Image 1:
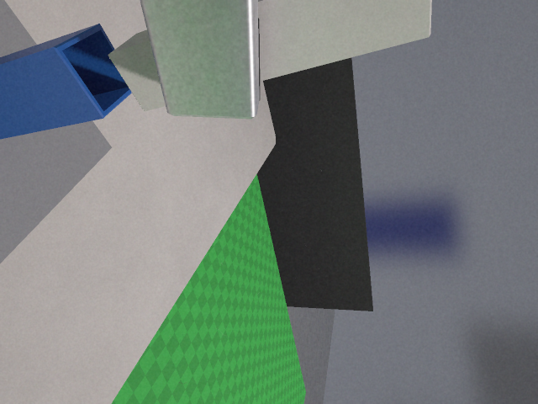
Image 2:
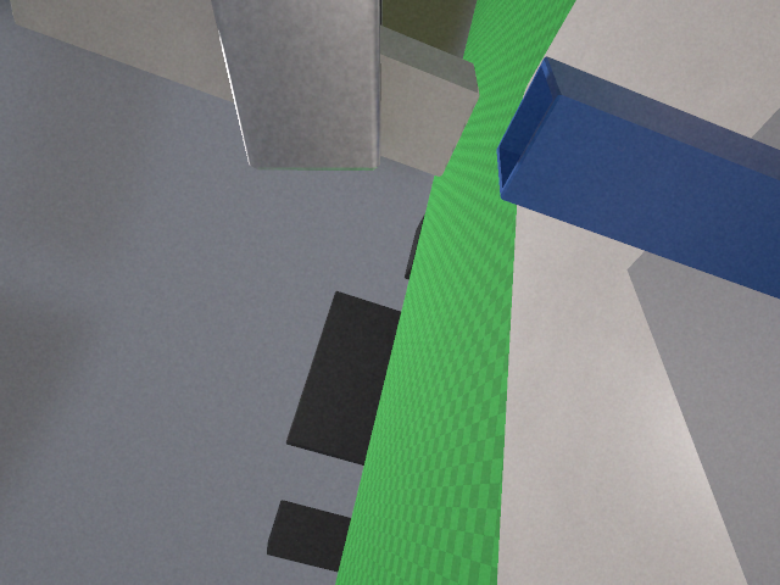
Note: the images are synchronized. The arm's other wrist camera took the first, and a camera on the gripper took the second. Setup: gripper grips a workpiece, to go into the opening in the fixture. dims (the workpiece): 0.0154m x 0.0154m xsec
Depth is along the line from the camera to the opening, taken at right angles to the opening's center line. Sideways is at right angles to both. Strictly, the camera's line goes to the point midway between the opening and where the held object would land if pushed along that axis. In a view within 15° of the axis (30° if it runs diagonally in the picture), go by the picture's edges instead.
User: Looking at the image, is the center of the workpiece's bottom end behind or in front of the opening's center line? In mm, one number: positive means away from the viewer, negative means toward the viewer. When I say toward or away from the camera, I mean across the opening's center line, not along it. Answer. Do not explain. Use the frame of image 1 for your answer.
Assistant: 0.7
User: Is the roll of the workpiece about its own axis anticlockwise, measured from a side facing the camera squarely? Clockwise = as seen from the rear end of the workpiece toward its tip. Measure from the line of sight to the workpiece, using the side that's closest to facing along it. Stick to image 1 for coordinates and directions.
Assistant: Yes
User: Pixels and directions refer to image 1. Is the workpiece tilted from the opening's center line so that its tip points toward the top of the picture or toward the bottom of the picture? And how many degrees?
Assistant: 2° down
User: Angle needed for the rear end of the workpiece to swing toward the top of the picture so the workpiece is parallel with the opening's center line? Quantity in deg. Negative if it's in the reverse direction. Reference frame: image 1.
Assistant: -2
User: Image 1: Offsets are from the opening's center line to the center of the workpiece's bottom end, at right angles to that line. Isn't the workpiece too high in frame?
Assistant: No
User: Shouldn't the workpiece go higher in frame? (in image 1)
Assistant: Yes
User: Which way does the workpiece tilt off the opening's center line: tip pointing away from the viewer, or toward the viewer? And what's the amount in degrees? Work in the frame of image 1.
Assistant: 3° toward
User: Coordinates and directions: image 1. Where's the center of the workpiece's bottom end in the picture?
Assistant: (139, 72)
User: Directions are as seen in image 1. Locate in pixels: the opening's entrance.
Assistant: (102, 70)
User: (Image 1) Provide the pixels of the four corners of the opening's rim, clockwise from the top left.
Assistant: (61, 50), (100, 29), (133, 85), (103, 111)
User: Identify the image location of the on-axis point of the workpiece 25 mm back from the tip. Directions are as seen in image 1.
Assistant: (220, 47)
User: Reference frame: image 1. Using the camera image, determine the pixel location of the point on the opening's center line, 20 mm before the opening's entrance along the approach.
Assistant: (161, 54)
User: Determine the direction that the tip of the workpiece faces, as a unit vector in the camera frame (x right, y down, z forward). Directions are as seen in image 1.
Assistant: [-0.94, 0.12, 0.32]
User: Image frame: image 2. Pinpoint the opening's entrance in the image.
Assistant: (522, 126)
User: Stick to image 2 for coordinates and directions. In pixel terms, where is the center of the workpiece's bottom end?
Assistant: (458, 120)
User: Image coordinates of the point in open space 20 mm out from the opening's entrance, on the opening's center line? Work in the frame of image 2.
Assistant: (416, 86)
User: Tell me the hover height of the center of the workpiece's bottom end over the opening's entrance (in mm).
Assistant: 10.9
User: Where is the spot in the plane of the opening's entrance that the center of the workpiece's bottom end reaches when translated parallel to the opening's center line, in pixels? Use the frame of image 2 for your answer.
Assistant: (514, 141)
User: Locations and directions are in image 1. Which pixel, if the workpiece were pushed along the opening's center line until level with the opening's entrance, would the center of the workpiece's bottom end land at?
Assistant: (108, 80)
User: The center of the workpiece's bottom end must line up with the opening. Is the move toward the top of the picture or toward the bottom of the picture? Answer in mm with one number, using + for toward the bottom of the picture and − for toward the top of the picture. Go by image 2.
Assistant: -2.8
